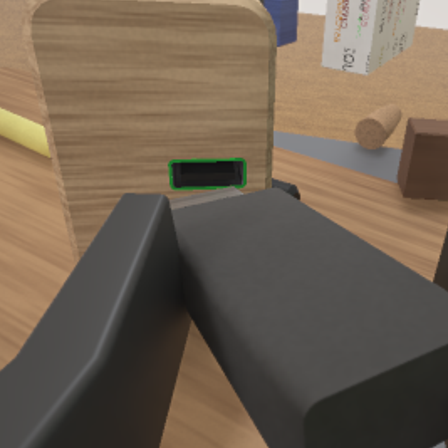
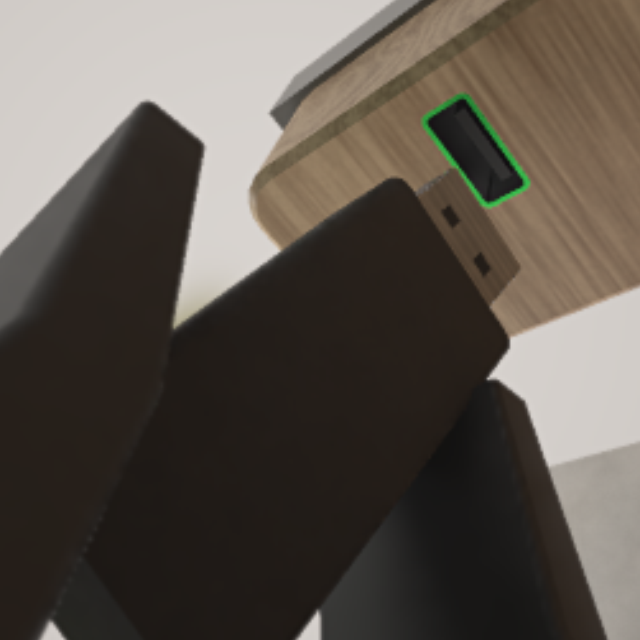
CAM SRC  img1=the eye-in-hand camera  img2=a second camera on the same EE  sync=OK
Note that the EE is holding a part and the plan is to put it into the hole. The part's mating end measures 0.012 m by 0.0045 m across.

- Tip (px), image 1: (199, 206)
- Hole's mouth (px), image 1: (208, 174)
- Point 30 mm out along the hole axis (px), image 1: (219, 278)
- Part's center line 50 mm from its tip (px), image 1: (396, 401)
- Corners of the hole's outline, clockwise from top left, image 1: (171, 162), (243, 160), (243, 185), (173, 187)
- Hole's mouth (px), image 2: (475, 152)
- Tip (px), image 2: (472, 226)
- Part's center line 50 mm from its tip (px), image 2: (99, 590)
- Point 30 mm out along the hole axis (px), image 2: (444, 324)
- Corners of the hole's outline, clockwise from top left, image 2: (424, 120), (463, 96), (526, 184), (487, 204)
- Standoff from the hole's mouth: 12.2 mm
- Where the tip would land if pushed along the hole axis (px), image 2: (481, 167)
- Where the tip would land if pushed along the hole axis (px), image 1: (197, 172)

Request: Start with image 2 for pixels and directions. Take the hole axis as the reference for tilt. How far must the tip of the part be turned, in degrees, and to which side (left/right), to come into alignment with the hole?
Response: 18.9 degrees, left

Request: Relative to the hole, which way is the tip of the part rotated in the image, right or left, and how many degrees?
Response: Right, 18.9 degrees

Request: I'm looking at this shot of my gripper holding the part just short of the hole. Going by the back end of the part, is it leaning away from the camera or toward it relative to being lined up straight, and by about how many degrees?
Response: Toward the camera, 4.5°

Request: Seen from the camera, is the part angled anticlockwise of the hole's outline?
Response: Yes

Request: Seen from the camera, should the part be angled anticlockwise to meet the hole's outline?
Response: No

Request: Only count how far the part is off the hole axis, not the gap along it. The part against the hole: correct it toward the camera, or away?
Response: toward the camera

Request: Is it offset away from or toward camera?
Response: Away
